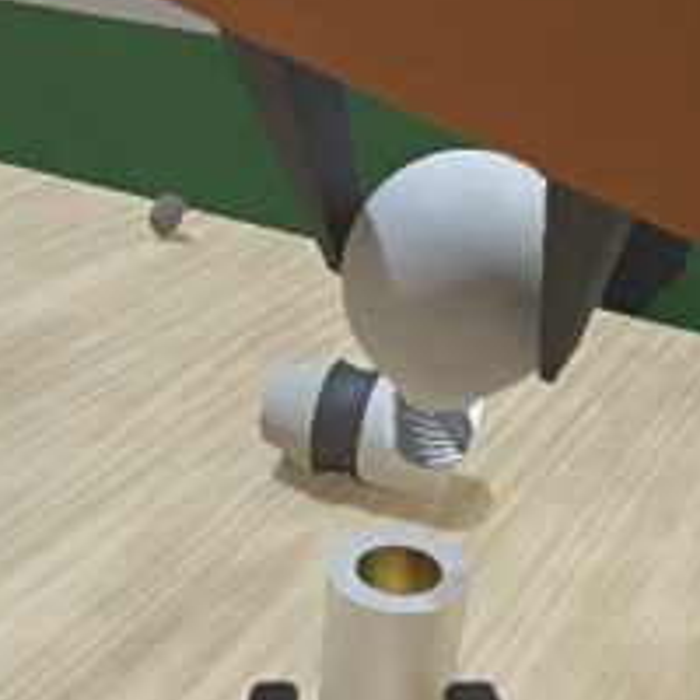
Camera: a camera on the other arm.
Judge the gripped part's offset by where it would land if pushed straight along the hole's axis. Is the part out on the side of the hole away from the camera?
Yes
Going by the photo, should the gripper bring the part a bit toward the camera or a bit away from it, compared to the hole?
A bit toward the camera, 3.2 mm.
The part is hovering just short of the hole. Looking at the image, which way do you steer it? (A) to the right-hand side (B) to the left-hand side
B
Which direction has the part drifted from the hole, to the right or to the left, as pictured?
It has drifted to the right.
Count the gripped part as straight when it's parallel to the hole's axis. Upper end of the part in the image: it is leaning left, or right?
right
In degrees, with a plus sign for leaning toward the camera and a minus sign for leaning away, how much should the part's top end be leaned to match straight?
-22°
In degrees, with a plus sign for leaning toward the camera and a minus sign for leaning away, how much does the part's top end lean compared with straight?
+22°
